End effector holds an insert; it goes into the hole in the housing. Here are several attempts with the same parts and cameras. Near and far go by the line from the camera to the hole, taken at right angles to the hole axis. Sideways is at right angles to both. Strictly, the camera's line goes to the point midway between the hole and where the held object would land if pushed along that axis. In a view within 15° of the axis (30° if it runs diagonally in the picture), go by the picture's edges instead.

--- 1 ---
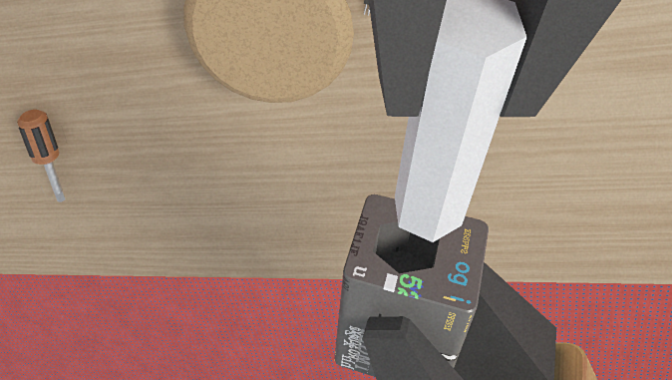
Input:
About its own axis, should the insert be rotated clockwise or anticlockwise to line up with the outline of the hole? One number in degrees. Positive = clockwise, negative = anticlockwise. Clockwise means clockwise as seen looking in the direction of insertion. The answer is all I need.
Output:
19
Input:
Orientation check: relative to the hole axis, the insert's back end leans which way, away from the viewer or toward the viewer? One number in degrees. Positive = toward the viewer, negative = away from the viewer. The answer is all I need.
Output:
8
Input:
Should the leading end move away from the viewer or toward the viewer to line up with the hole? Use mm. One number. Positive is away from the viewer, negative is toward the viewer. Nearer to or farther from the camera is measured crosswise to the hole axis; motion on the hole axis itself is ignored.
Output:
4.0
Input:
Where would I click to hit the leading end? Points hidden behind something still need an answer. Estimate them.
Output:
(427, 210)
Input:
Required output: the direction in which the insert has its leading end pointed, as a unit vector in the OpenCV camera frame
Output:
[0.06, 0.61, 0.79]

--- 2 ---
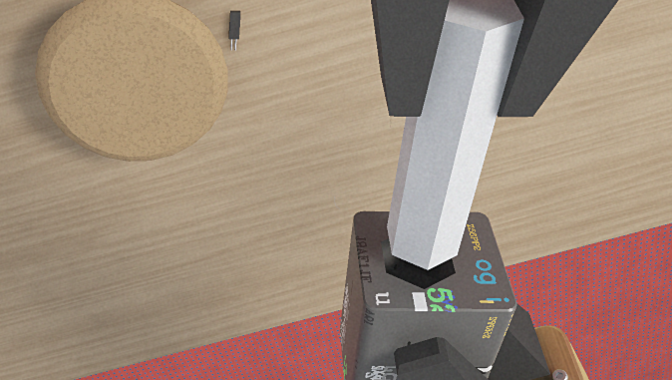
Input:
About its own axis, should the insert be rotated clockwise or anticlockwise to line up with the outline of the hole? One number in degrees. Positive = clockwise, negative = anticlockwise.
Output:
0
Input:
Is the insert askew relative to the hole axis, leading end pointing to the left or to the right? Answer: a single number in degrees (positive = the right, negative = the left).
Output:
0
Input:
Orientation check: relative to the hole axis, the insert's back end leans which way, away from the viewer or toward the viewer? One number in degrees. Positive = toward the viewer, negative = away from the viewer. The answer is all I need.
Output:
0
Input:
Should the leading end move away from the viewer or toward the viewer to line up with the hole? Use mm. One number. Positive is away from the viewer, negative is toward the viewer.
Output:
0.0
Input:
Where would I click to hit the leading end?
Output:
(421, 240)
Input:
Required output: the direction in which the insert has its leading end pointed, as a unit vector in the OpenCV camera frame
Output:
[0.00, 0.76, 0.65]

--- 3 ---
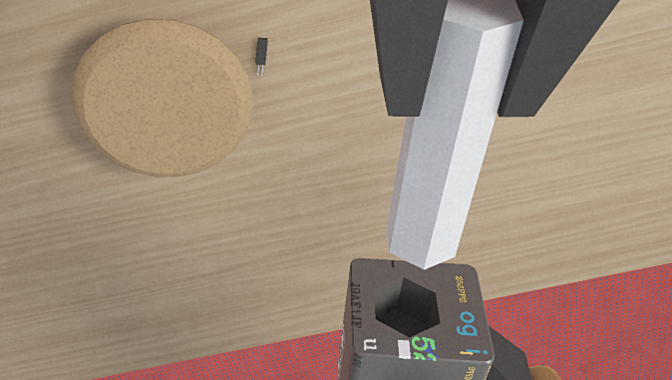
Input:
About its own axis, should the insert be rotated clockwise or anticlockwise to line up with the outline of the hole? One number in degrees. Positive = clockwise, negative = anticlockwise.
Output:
0
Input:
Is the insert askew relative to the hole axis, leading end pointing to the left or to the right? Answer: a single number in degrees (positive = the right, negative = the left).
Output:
0
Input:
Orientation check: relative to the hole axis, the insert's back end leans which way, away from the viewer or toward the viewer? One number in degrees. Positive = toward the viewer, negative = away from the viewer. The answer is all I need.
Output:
0
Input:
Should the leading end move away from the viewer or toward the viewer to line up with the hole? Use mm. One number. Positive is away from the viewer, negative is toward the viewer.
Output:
0.5
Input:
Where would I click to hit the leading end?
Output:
(420, 240)
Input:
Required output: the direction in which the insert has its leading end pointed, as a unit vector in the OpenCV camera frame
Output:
[0.00, 0.76, 0.65]

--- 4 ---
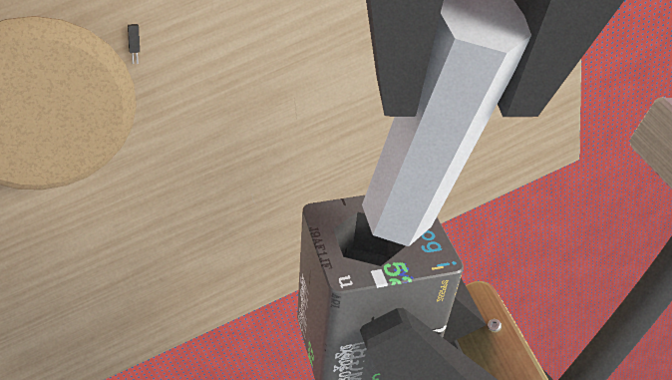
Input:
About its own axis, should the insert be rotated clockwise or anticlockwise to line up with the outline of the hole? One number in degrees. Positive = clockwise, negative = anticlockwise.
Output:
1
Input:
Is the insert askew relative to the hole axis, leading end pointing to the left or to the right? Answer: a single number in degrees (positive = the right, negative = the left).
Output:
-8
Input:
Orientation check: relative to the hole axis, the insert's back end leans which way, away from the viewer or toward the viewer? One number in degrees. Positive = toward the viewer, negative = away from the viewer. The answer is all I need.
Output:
8
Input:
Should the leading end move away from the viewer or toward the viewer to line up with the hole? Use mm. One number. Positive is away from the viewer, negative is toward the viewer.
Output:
2.1
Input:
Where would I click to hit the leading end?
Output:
(396, 215)
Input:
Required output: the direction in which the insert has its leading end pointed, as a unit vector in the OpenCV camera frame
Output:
[-0.09, 0.63, 0.77]

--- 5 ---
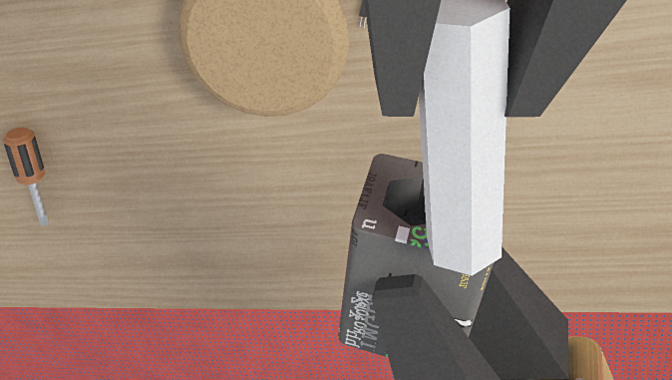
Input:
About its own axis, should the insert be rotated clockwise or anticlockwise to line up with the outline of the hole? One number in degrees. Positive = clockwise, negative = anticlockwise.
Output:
18
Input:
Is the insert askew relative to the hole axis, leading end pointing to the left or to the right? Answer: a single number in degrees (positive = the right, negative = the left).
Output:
11
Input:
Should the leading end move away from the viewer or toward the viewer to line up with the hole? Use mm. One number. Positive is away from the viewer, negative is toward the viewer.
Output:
15.9
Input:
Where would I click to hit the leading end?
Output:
(463, 247)
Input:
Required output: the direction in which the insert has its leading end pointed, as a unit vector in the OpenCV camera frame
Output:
[0.18, 0.79, 0.59]

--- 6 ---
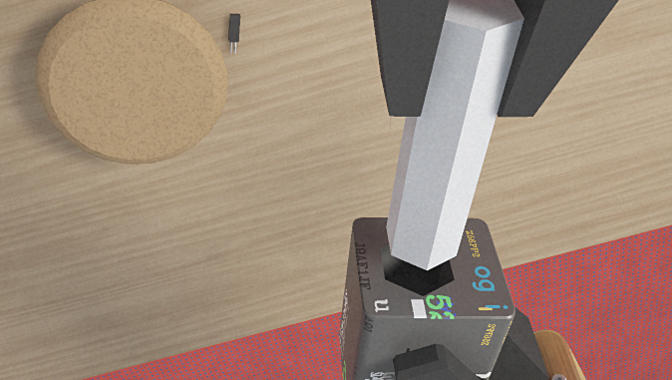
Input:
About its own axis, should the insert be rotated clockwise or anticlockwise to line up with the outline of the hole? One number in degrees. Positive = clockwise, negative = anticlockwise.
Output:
0
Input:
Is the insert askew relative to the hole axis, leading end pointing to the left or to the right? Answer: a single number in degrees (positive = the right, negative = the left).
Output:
0
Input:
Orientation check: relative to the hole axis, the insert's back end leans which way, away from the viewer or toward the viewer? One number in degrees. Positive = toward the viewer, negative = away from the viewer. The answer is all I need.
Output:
0
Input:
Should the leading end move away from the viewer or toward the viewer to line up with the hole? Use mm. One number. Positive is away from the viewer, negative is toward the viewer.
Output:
-0.7
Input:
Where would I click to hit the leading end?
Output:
(420, 241)
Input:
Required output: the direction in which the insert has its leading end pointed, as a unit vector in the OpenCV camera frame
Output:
[0.00, 0.76, 0.64]

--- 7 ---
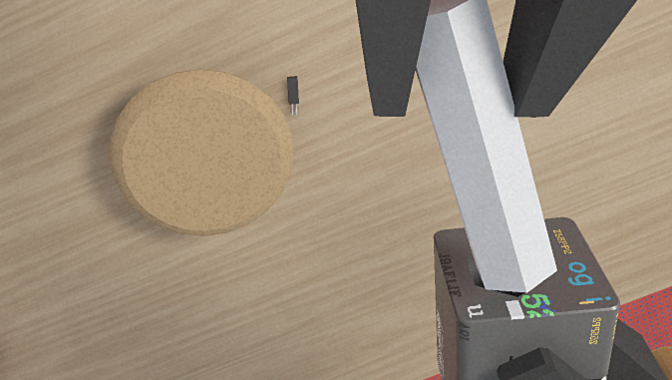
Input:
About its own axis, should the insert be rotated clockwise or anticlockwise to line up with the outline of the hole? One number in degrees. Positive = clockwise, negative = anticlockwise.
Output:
0
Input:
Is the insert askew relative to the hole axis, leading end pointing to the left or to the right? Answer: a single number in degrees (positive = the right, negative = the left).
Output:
15
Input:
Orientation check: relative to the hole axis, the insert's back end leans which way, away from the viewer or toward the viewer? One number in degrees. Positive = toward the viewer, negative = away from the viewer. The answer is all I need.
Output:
-6
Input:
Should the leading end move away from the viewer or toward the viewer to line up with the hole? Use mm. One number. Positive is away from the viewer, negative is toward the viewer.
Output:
8.4
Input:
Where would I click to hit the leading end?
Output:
(515, 268)
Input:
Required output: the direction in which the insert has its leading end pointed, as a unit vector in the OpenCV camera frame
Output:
[0.36, 0.86, 0.35]
